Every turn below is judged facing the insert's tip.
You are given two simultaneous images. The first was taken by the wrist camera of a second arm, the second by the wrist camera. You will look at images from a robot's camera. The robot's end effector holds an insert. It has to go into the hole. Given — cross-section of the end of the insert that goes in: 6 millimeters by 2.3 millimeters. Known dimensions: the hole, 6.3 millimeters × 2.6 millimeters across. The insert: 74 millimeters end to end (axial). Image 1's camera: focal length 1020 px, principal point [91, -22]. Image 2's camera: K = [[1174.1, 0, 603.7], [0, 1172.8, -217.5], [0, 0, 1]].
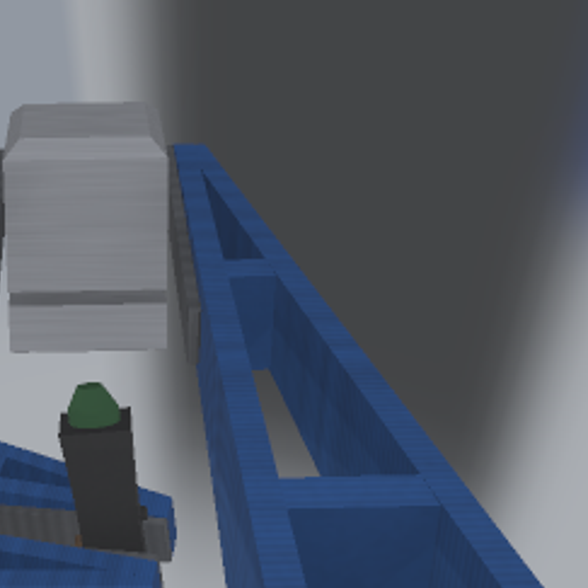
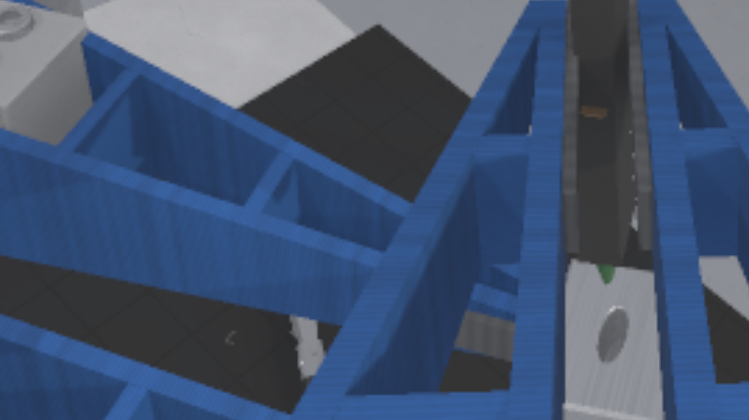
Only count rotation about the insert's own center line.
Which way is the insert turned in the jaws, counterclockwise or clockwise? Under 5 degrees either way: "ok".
counterclockwise

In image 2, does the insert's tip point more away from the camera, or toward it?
away

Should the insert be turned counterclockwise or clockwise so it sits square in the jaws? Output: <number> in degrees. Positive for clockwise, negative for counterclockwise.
12
